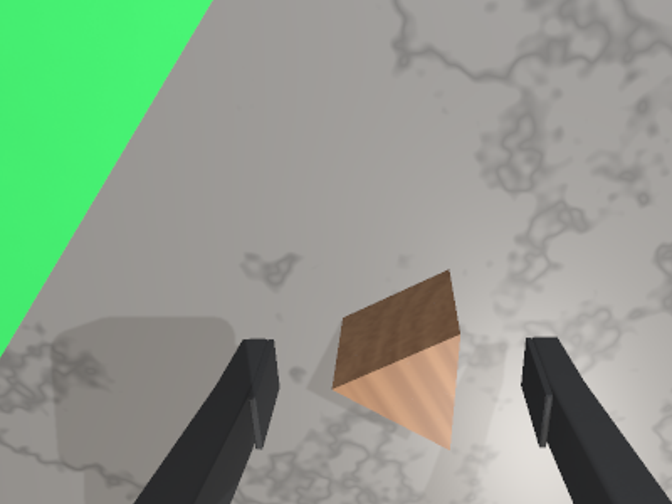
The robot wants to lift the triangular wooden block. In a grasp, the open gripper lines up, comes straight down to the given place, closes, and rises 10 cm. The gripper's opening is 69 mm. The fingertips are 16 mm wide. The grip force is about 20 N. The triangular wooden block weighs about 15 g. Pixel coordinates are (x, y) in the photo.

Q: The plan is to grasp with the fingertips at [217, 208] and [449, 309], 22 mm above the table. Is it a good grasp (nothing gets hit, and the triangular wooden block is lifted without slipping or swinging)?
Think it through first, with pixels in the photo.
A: Way in: a finger hits the triangular wooden block at [441, 362].
Answer: No.
